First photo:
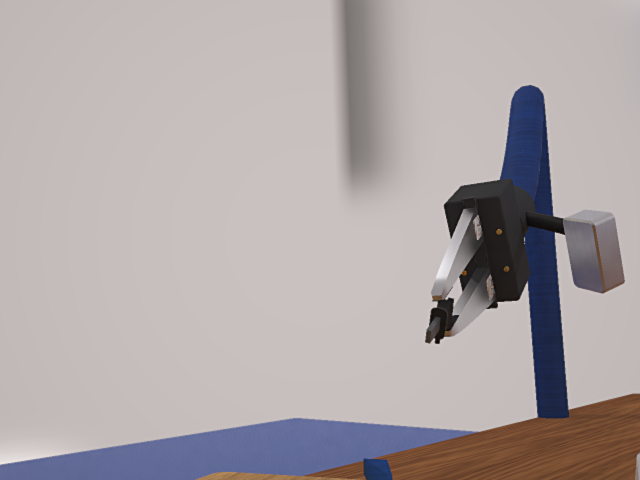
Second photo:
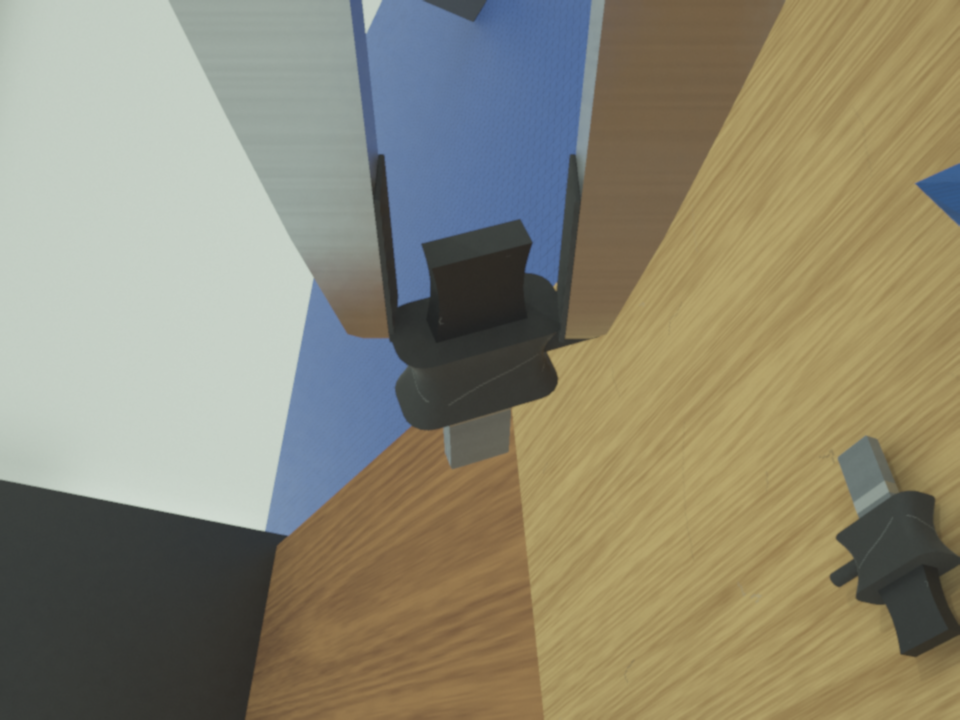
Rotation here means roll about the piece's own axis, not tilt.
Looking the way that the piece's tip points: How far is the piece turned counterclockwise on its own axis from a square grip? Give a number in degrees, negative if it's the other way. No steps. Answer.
19
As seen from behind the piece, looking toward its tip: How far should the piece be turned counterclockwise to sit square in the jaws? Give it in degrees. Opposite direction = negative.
-19
